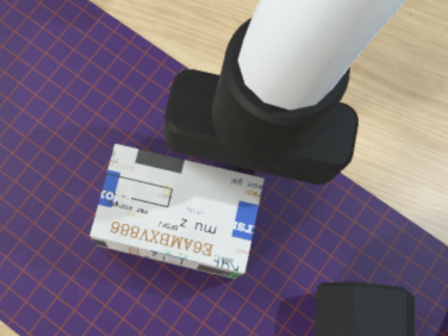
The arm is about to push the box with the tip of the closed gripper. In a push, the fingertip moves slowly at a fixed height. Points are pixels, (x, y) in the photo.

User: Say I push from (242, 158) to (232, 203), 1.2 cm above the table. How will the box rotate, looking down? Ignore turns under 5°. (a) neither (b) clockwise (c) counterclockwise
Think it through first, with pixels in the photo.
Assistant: In the photo, it goes mostly down.
The center of mass is at (177, 213).
The push's line passes right of the center of mass.
Pushing down, right of the center of mass, turns it clockwise.
Answer: b
